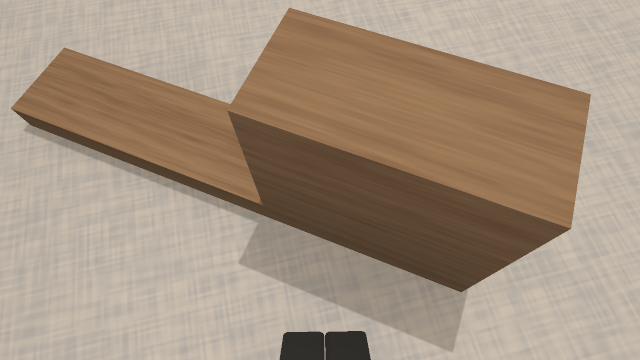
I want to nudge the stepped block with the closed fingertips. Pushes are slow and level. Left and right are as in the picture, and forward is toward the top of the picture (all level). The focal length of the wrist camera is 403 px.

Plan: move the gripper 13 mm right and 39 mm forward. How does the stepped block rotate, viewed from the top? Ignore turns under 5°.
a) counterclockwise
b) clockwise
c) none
a
